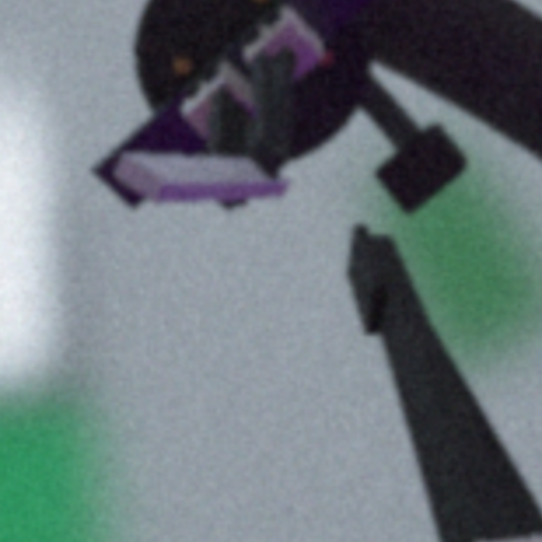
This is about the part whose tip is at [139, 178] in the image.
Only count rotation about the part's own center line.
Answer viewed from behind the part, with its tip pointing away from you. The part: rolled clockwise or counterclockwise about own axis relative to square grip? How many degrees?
22 deg clockwise
